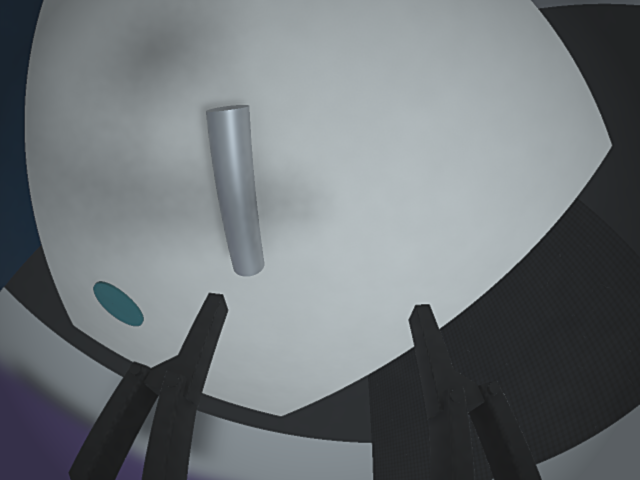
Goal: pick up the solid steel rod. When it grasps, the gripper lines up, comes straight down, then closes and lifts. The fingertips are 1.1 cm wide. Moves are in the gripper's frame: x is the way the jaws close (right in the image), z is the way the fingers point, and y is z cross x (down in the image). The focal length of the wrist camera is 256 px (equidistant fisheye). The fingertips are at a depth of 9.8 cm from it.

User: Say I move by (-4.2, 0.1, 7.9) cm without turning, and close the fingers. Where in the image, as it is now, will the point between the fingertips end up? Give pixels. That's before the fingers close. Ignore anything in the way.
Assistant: (259, 208)

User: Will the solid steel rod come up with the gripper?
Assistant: Yes.

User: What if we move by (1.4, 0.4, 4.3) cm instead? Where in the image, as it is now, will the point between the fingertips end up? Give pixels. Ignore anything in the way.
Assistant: (349, 252)

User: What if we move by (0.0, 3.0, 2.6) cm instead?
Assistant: (318, 307)

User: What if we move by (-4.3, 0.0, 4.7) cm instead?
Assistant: (244, 236)

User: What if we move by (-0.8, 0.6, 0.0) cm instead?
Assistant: (297, 318)

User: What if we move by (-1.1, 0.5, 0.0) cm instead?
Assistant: (291, 315)

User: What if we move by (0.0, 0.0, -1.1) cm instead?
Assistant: (317, 334)

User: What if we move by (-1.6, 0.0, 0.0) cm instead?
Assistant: (278, 308)

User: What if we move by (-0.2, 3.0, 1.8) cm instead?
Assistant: (314, 318)
